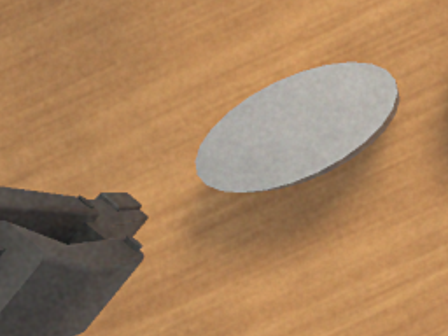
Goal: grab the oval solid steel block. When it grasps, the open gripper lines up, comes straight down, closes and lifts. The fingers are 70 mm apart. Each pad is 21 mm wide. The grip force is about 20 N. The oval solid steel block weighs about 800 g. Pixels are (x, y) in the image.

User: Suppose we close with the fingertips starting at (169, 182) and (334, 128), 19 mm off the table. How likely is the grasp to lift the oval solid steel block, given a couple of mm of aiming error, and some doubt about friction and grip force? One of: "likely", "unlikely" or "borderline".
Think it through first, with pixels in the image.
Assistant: Way in: a finger hits the oval solid steel block at (324, 97).
Answer: unlikely
